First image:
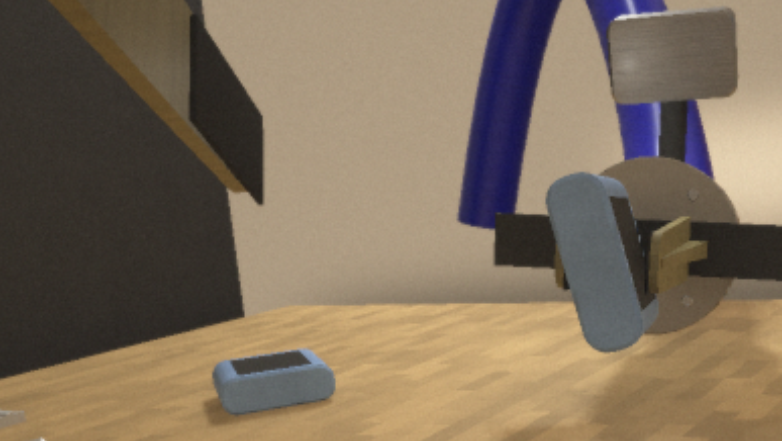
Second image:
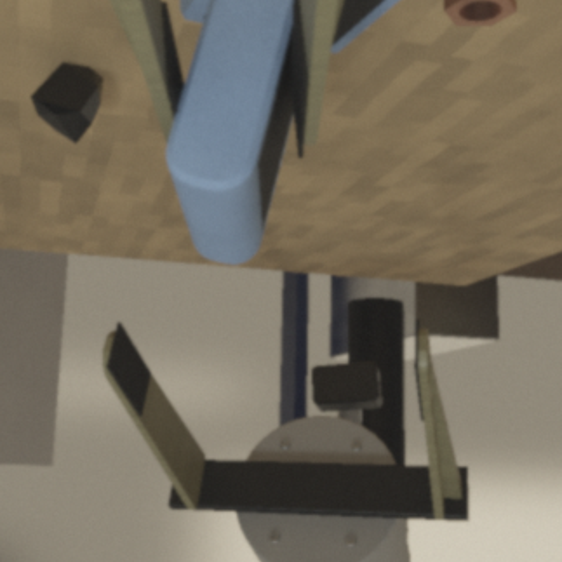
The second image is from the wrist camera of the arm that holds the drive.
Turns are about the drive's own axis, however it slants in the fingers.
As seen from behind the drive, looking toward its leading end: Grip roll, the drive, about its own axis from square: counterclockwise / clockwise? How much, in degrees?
19 degrees clockwise
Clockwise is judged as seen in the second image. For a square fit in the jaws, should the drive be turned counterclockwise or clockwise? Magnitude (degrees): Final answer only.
19 degrees counterclockwise
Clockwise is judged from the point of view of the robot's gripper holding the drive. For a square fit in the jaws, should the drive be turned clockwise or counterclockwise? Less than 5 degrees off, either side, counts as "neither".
Counterclockwise
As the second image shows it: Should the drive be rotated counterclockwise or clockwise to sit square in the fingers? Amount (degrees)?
19 degrees counterclockwise
